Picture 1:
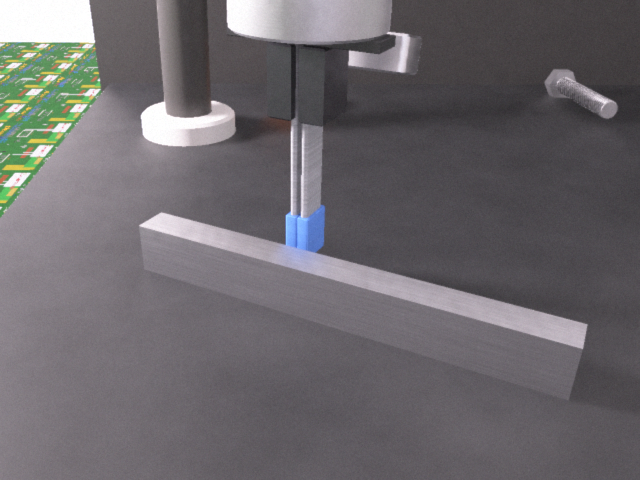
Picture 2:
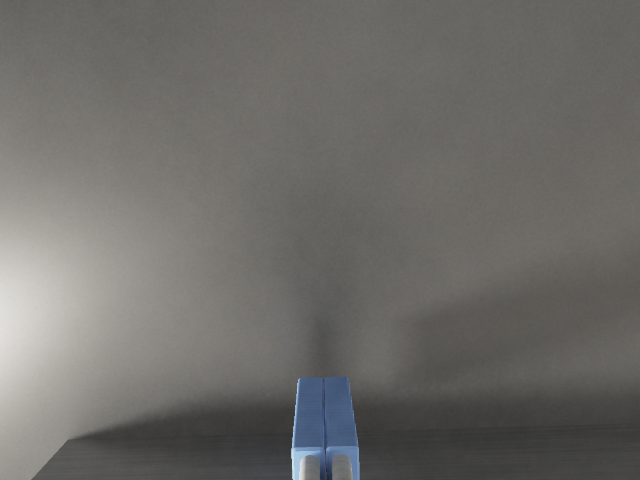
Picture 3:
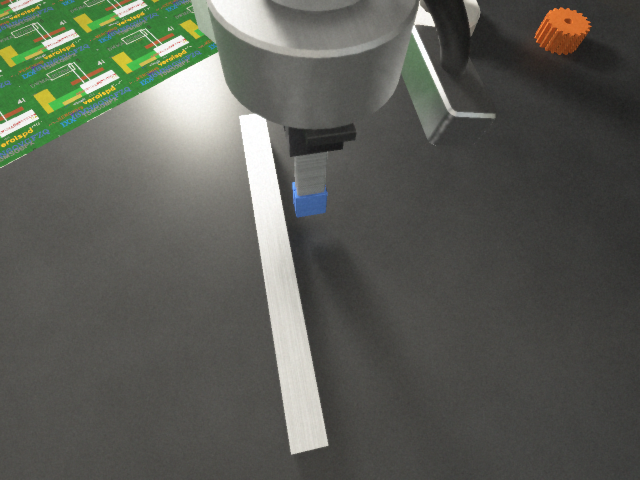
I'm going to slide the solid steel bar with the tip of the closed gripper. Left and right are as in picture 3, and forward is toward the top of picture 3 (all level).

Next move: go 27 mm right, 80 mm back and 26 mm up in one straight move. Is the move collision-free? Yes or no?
Yes
